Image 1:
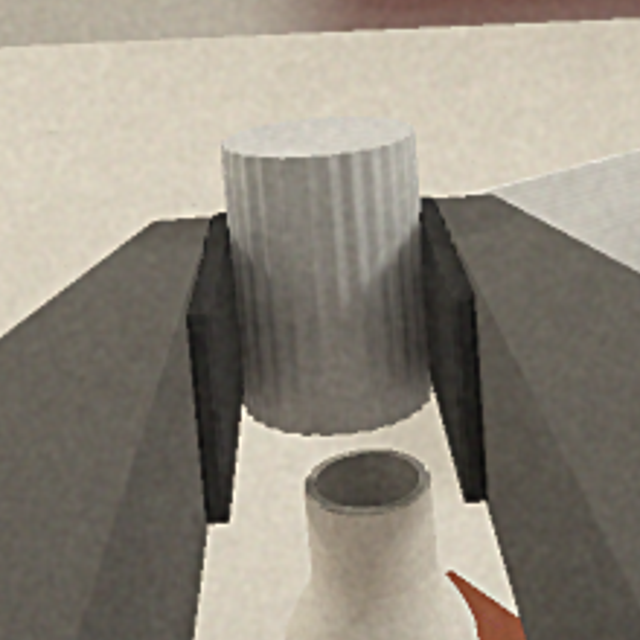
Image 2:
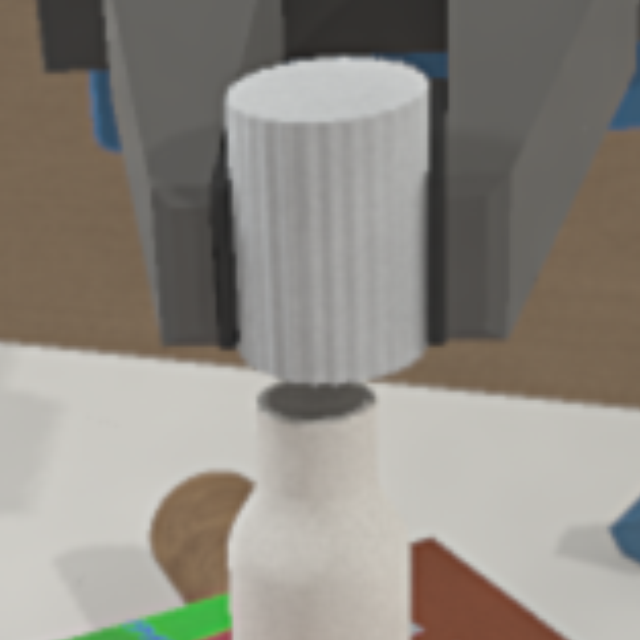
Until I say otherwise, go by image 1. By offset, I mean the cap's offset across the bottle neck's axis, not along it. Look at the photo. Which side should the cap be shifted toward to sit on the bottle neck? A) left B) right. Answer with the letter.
B
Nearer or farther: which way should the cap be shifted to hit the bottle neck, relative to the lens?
Nearer
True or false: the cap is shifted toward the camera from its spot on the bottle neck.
False
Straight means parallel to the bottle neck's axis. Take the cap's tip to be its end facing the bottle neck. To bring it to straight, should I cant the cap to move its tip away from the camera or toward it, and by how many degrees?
Tip away from the camera, 2°
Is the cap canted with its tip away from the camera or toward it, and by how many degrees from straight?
Tip toward the camera, 2°
